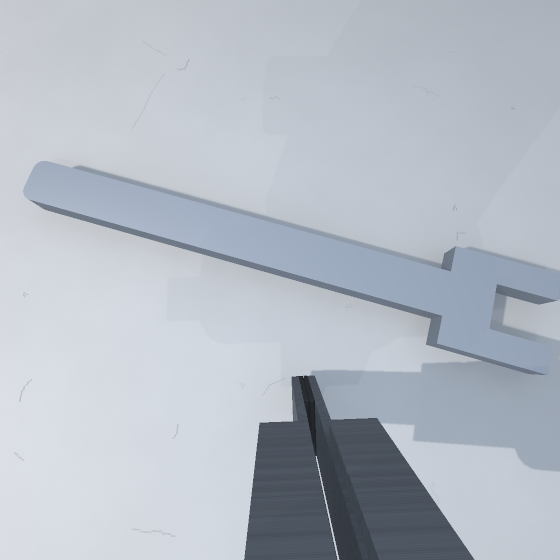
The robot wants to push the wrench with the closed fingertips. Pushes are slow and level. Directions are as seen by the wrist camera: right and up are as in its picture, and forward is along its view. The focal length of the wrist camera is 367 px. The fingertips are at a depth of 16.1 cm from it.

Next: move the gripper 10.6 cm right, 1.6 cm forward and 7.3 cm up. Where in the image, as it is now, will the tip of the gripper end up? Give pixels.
[519, 236]

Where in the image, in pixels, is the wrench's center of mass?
[303, 257]

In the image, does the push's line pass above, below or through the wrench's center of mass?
Below it

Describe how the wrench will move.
It slides, and turns counterclockwise by about 25° (seen from above).

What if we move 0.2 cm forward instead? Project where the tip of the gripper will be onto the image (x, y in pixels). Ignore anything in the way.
[303, 397]

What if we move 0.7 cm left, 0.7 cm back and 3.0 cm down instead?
[288, 474]
